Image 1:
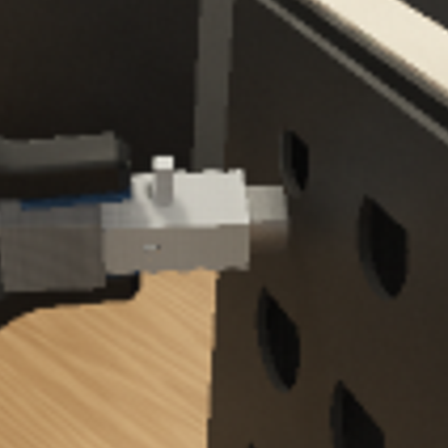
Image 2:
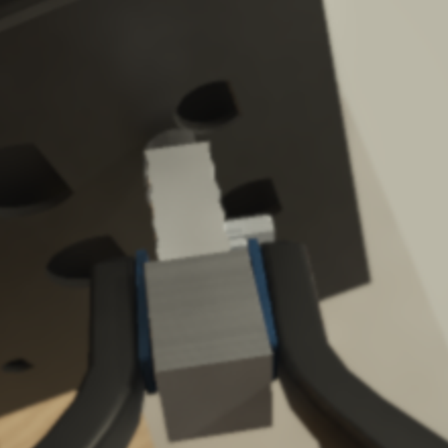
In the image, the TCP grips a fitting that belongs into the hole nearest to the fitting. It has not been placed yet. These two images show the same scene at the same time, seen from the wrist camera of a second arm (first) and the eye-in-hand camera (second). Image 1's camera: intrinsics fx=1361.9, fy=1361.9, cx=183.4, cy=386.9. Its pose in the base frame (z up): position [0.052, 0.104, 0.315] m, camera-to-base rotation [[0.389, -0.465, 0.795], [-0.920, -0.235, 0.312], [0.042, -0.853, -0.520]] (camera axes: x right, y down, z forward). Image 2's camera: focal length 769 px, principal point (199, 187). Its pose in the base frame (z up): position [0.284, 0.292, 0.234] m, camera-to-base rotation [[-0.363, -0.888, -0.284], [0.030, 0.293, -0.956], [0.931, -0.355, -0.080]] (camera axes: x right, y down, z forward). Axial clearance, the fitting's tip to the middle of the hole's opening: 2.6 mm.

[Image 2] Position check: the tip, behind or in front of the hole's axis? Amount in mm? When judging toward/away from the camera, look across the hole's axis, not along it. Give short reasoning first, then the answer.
Image 2: tip at (176, 154), hole at (212, 108)
Image 1: tip at (285, 217), hole at (293, 157)
Let g be the gap along the axis, d the offset away from image 2's camera, and s the offset to the right in image 2
s ≈ -8.2 mm
In image 2 it looks 5.1 mm out along the axis: 0.8 g + 0.6 d + 0.02 s = 5.1
In image 1 it looks 2.1 mm out along the axis: 0.92 g - 0.34 d - 0.18 s = 2.1
Solving: g = 2.6 mm, d = 5.3 mm
=> behind, 5.3 mm
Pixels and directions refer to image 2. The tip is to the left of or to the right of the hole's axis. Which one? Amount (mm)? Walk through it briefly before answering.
Tip at (176, 154), hole at (212, 108)
Gap along the axis ≈ 2.6 mm
Pushed straight in, it lands at (172, 141)
Its miss has a component of 49.1 px to the left
Scale that way ≈ 6.01 px/mm
Offset = 49.1 / 6.01 = 8.2 mm
=> left, 8.2 mm
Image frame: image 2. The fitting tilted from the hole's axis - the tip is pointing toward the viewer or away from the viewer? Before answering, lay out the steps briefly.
If it were straight, the fitting would be seen about 55° from end-on
It's seen about 41° from end-on
Its back end leans 55 - 41 = 14° toward the viewer, so its tip points away from the viewer
=> away
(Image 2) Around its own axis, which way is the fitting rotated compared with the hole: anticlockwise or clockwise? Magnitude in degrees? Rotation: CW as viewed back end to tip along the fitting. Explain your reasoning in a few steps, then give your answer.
Across its tip, its midline runs from (151, 157) to (201, 150)
Matched to the hole, that would run from (152, 162) to (199, 146)
So it's rolled about 14° clockwise
=> clockwise, 14°
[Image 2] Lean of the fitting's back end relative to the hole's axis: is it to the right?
no
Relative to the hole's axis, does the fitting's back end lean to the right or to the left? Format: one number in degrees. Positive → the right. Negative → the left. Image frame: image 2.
-5
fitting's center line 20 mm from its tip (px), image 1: (165, 222)
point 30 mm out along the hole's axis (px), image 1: (121, 173)
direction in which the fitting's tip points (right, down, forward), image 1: [1.00, -0.05, 0.04]
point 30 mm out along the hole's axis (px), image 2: (270, 266)
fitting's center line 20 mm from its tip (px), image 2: (190, 240)
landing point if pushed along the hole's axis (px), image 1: (299, 215)
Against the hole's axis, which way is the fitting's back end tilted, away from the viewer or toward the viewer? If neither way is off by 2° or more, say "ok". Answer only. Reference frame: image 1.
away
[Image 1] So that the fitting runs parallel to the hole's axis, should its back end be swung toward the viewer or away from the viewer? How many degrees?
toward, 15°
